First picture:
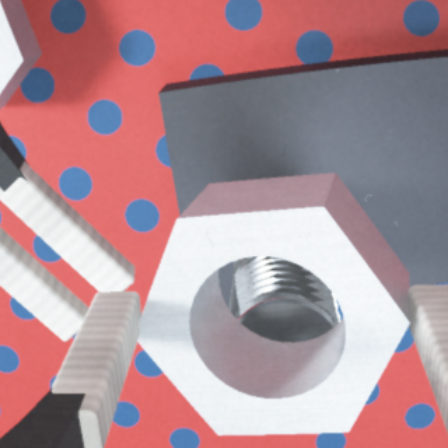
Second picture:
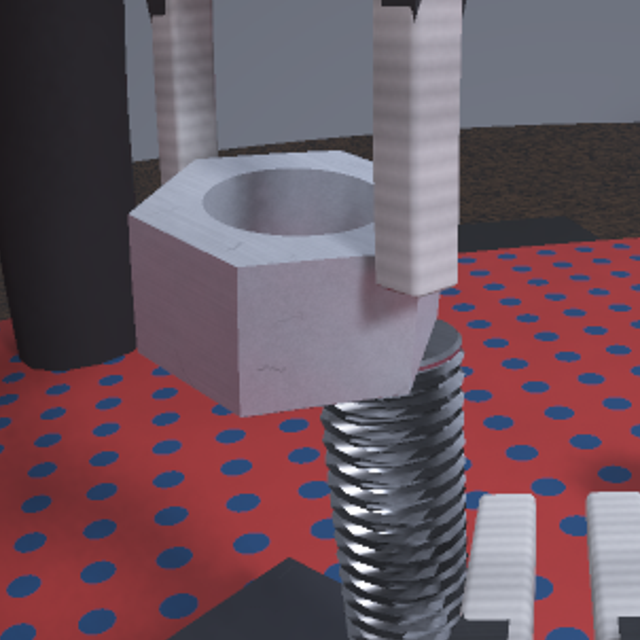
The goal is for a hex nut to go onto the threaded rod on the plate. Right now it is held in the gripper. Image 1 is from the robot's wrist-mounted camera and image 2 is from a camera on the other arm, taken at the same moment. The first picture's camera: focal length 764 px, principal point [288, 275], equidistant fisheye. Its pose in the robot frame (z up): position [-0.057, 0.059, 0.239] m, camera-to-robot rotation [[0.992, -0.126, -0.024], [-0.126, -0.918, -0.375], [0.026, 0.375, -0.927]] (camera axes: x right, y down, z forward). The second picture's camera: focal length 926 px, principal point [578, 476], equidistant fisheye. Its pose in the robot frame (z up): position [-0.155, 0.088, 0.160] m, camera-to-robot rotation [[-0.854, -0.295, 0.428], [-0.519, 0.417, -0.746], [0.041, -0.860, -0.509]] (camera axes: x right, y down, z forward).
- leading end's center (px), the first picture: [285, 281]
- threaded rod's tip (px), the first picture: [285, 353]
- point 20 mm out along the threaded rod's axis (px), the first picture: [287, 407]
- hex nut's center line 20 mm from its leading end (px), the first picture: [266, 329]
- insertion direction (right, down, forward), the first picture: [-0.03, -0.38, 0.93]
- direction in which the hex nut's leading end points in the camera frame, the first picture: [0.14, -0.37, 0.92]
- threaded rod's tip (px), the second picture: [388, 337]
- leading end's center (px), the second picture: [292, 333]
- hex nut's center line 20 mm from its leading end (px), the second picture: [296, 201]
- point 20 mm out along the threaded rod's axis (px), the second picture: [383, 213]
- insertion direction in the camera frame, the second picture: [-0.04, 0.86, 0.51]
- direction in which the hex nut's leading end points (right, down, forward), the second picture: [-0.17, 0.79, 0.59]
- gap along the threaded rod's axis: 6.2 mm
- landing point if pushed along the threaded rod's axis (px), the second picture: [295, 373]
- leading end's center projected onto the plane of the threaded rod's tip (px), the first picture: [285, 268]

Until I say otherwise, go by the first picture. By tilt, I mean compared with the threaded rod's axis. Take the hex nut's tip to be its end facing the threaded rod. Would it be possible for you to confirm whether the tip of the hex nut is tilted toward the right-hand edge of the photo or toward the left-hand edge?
It is tilted toward the right-hand edge.

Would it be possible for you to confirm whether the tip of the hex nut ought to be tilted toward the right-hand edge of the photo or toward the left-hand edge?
It ought to be tilted toward the left-hand edge.

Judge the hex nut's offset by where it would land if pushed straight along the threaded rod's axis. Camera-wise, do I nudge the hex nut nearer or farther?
farther

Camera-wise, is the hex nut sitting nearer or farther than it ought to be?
nearer

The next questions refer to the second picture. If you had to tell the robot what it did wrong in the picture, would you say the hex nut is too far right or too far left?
I'd say it's too far left.

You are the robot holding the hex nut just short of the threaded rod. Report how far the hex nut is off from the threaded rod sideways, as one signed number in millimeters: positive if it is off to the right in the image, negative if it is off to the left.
-14.4 mm
